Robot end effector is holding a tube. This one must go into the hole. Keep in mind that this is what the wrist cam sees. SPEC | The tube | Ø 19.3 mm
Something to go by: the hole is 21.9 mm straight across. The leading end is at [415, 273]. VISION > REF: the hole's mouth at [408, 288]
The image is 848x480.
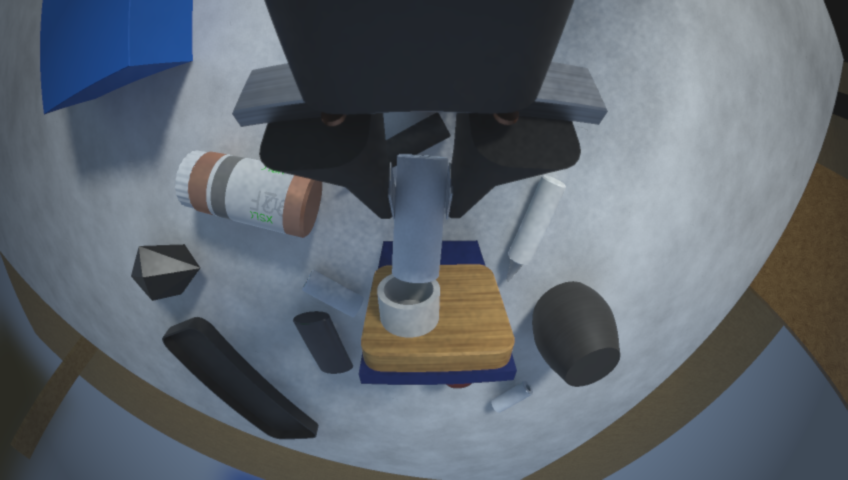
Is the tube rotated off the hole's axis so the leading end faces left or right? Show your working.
Leading end at [415, 273]
30 mm back along its center line: [420, 201]
If it were straight, that would be at [414, 205]
The difference has a component of 6.2 px right
At about 2.66 px/mm, that's 6.2 / 2.66 = 2.3 mm
Its tail end leans asin(2.3 / 30) = 4° that way, so its leading end points left
Answer: Left

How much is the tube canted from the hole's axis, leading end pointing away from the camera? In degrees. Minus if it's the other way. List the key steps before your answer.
If it were straight, the tube would be seen about 55° from end-on
It's seen about 67° from end-on
Its tail end leans 67 - 55 = 12° away from the camera, so its leading end points towards the camera
Answer: -12

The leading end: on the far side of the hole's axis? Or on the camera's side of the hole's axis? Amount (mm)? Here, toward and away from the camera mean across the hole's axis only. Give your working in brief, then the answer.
Leading end at [415, 273], hole at [408, 288]
Gap along the axis ≈ 9.4 mm
Pushed straight in, it lands at [415, 290]
Its miss has a component of 2.5 px towards the camera
Scale that way ≈ 1.43 px/mm
Offset = 2.5 / 1.43 = 1.7 mm
Answer: Camera's side, 1.7 mm
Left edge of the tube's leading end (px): [392, 271]
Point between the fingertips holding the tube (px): [420, 204]
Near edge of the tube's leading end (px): [416, 283]
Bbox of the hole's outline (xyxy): [383, 274, 433, 304]
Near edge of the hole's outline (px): [408, 305]
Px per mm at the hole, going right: 2.3
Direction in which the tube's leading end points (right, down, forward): [-0.07, 0.95, 0.30]
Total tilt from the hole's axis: 13 degrees
